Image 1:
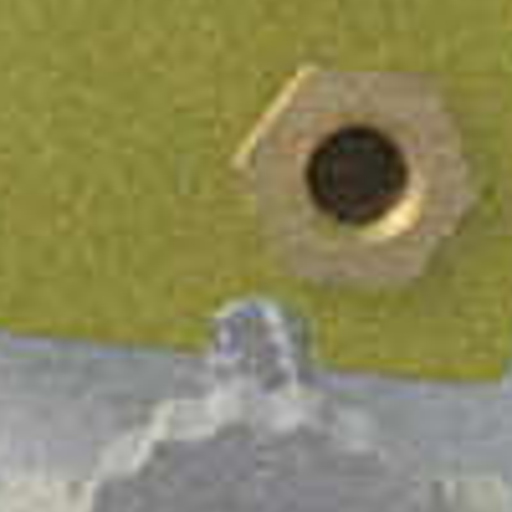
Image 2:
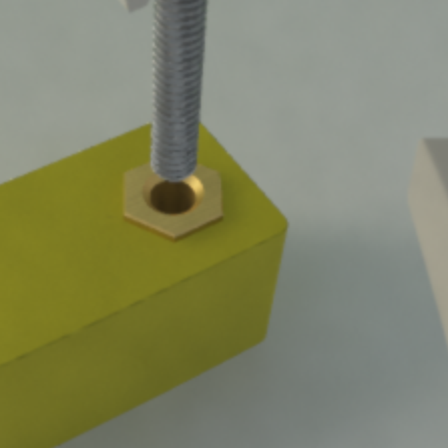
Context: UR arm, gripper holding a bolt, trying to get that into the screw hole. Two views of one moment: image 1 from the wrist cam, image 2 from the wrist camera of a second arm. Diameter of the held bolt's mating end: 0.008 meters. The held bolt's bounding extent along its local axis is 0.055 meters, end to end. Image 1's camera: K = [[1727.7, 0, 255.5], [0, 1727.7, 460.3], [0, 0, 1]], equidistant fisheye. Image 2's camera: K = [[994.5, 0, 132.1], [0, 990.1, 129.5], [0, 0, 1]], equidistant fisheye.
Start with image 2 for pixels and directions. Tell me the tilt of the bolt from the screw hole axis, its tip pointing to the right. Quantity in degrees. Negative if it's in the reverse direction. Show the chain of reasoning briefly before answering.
Tip at (173, 165)
30 mm back along its center line: (179, 29)
If it were straight, that would be at (180, 29)
The difference has a component of 0.5 px to the left
At about 6.71 px/mm, that's 0.5 / 6.71 = 0.1 mm
Its tail end leans asin(0.1 / 30) = 0° that way
Final answer: 0

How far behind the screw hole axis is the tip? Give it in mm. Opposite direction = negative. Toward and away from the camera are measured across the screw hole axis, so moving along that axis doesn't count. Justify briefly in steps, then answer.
Tip at (173, 165), screw hole at (173, 192)
Gap along the axis ≈ 22.2 mm
Pushed straight in, it lands at (169, 245)
Its miss has a component of 53.4 px toward the viewer
Scale that way ≈ 4.0 px/mm
Offset = 53.4 / 4.0 = 13.4 mm
Final answer: -13.4
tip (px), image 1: (257, 346)
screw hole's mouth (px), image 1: (357, 177)
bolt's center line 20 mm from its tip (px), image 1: (256, 415)
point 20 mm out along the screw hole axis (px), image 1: (373, 212)
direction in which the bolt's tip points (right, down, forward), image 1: [0.00, -0.29, 0.96]
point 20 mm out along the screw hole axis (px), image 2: (176, 119)
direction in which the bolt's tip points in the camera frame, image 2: [0.00, 0.70, 0.71]
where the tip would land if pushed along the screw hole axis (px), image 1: (257, 289)

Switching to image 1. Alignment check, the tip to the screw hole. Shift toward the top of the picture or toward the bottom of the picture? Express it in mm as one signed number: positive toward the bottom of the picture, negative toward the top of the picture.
-10.0

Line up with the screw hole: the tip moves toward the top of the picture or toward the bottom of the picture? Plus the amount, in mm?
10.0 mm up
